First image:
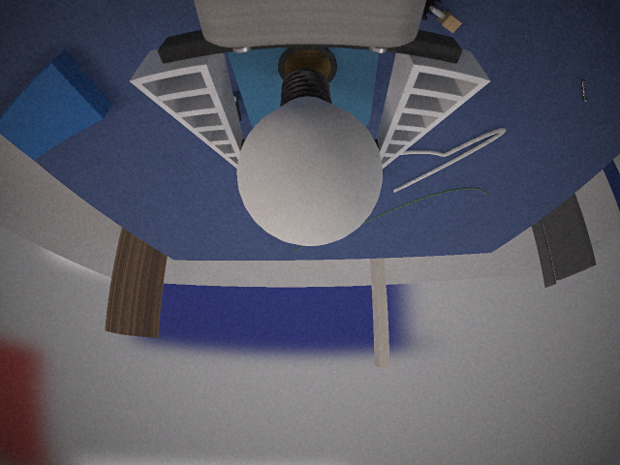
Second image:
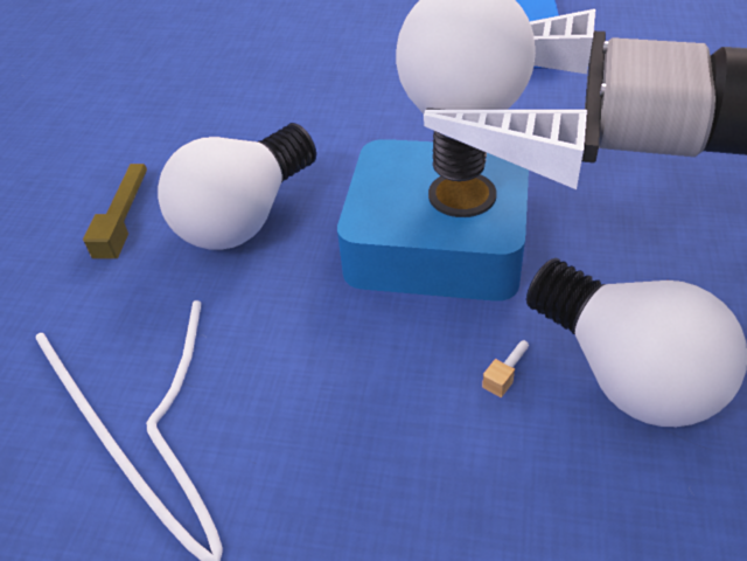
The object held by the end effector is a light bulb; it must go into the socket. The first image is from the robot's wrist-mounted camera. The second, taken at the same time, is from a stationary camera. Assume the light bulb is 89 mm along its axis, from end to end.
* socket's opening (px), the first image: (307, 68)
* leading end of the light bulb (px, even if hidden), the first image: (305, 86)
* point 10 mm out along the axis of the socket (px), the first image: (307, 77)
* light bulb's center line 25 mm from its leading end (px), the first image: (306, 116)
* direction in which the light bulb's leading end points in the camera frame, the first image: [-0.04, -0.91, 0.40]
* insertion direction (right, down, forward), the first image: [0.00, -0.93, 0.38]
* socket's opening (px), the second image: (462, 191)
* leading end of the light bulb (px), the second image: (458, 165)
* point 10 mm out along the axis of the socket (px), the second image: (462, 175)
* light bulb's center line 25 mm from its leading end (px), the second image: (461, 122)
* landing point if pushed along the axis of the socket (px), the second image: (458, 189)
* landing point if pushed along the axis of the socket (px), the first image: (305, 71)
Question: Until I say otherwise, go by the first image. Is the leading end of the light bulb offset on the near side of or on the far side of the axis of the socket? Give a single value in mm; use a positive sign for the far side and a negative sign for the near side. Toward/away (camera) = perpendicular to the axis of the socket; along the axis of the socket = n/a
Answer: +2.3
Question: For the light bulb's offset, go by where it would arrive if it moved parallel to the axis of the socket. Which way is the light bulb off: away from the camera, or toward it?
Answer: away
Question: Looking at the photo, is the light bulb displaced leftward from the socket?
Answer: Yes
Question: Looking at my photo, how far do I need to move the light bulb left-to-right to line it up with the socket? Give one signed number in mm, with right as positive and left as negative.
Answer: +1.2 mm
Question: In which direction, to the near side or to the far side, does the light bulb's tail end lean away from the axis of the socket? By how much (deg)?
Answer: 2° to the near side
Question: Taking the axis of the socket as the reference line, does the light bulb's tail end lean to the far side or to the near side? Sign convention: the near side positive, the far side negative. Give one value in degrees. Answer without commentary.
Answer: +2
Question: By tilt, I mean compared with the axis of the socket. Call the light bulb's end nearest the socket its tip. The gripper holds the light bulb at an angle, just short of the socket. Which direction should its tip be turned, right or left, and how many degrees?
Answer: Right, 2 degrees
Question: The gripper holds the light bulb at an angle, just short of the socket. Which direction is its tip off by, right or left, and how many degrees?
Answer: Left, 2 degrees
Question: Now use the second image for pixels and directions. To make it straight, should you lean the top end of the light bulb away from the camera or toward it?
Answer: away
